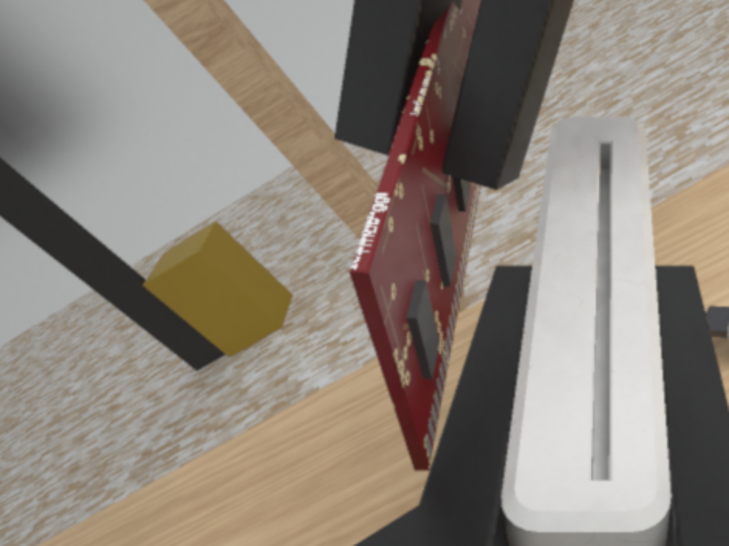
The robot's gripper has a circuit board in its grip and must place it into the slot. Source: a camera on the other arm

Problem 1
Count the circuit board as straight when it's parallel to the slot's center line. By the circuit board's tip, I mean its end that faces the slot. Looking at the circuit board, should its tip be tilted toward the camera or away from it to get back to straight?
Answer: toward
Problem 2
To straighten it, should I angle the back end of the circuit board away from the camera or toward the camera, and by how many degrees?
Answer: Away from the camera, 6 degrees
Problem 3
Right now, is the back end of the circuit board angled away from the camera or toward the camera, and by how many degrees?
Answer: Toward the camera, 6 degrees
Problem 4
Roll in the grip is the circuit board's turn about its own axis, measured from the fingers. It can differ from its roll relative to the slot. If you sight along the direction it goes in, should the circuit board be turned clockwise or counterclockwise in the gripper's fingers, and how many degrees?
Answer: Clockwise, 12 degrees
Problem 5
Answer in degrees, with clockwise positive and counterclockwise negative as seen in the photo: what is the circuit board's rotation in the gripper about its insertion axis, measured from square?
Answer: -12°
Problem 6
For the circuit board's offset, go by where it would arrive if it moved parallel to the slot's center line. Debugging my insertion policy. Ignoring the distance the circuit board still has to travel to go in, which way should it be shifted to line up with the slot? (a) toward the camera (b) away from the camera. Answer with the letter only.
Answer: a
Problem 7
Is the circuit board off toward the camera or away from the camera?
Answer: away from the camera
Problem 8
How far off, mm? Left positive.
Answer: 20.0 mm
